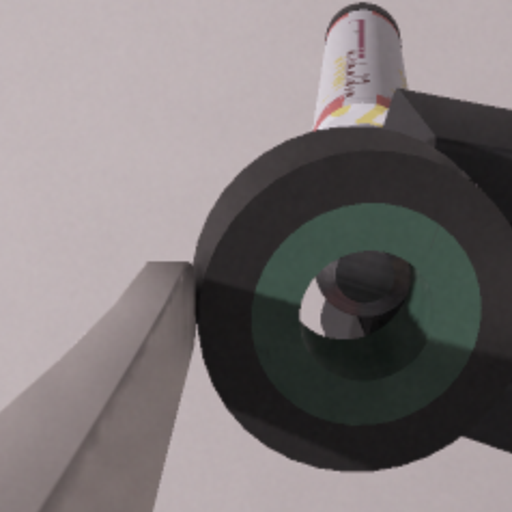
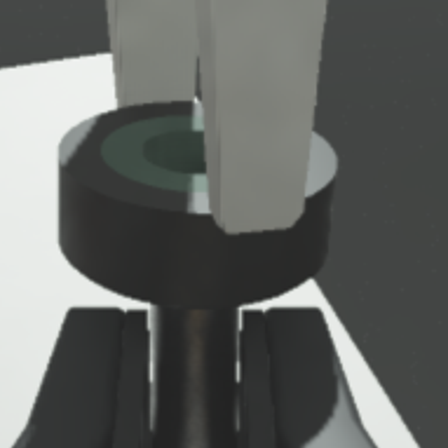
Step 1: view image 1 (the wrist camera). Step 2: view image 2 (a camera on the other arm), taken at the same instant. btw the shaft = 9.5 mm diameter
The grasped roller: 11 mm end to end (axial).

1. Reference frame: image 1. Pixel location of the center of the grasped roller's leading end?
[347, 279]
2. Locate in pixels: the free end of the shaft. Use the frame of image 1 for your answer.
[364, 274]
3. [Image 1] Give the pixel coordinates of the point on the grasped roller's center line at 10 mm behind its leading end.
[366, 314]
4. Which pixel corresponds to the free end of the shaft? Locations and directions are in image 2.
[194, 270]
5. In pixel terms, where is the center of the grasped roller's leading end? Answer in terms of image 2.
[192, 244]
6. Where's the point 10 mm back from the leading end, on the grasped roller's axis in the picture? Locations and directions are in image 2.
[197, 157]
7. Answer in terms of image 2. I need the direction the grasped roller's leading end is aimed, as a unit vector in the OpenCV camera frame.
[-0.05, 0.87, 0.49]
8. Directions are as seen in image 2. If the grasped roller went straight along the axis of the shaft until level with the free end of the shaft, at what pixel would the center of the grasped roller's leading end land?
[192, 265]
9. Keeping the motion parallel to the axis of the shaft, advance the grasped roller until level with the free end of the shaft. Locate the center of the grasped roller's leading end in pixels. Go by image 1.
[348, 271]
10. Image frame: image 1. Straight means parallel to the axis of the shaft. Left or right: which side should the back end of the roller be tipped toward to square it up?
Left
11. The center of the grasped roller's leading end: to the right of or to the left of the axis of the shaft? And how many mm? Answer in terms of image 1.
1.5 mm left
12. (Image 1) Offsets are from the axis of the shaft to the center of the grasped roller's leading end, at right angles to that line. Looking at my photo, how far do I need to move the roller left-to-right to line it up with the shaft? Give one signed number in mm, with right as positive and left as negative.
+1.5 mm
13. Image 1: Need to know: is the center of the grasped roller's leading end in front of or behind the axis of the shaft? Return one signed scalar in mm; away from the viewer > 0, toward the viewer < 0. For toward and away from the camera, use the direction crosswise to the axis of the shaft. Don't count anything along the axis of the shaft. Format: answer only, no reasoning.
-0.3
